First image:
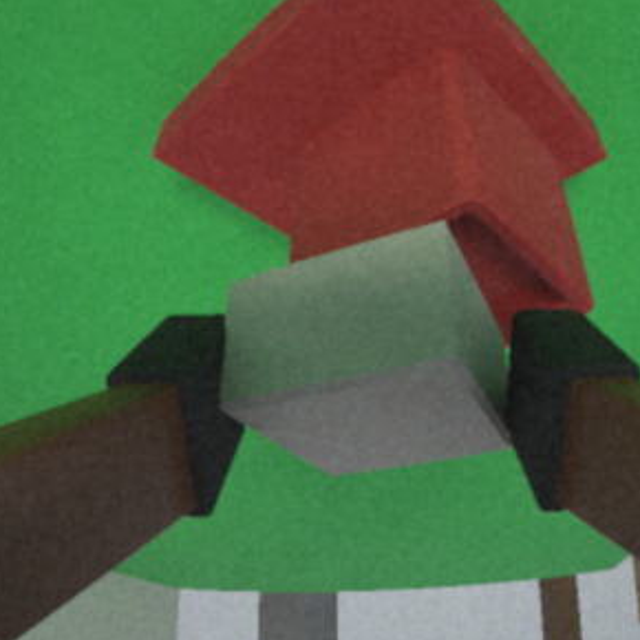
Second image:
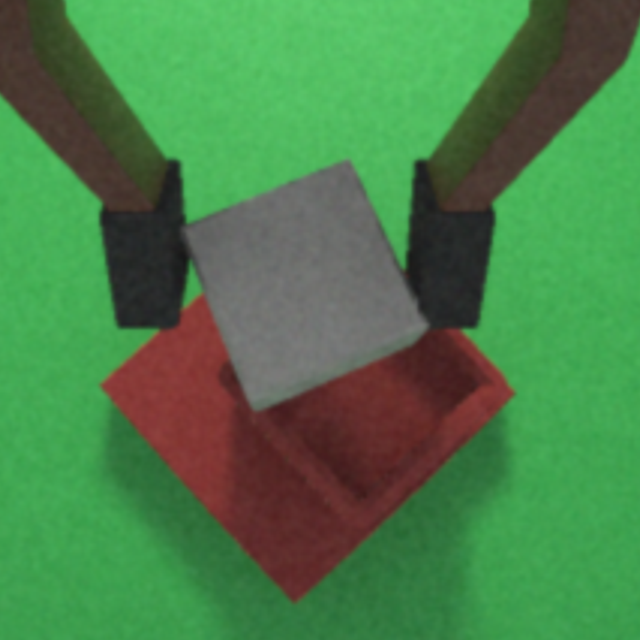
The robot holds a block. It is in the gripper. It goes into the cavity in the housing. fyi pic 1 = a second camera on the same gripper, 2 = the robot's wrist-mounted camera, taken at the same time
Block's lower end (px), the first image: (377, 306)
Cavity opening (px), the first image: (445, 307)
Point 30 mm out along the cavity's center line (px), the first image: (458, 470)
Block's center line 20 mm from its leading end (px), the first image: (379, 431)
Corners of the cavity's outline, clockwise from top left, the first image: (314, 306), (466, 222), (568, 309), (430, 367)
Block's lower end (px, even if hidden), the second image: (300, 300)
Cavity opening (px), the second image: (364, 381)
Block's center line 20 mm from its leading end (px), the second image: (301, 275)
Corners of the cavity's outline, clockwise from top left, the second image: (243, 376), (367, 263), (482, 384), (360, 502)
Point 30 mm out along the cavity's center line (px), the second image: (380, 359)
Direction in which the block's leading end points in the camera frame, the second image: [0.00, 0.22, 0.97]
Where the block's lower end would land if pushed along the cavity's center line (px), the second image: (300, 309)
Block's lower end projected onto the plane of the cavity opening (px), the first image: (376, 261)

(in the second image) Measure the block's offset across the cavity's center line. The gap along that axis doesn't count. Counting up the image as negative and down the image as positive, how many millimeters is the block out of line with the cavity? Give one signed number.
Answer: -13.9 mm

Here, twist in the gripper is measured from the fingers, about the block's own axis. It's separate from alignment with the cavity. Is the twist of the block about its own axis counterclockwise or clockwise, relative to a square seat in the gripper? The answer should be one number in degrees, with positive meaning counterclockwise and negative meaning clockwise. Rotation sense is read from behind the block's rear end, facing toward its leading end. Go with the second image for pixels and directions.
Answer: 23

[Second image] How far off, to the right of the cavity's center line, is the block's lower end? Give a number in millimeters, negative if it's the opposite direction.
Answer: -12.3

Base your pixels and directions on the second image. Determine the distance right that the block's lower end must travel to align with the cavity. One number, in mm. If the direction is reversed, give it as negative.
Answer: 12.3

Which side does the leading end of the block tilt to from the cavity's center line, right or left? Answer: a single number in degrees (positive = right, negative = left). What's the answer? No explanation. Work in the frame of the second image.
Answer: 0

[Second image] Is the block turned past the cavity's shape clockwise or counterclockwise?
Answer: clockwise

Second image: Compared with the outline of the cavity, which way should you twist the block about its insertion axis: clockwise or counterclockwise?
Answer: Twist it counterclockwise.

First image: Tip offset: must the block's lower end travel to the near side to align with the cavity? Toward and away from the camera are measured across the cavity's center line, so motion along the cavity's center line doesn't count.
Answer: No

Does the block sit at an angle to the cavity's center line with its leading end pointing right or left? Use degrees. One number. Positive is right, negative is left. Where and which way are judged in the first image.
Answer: 0
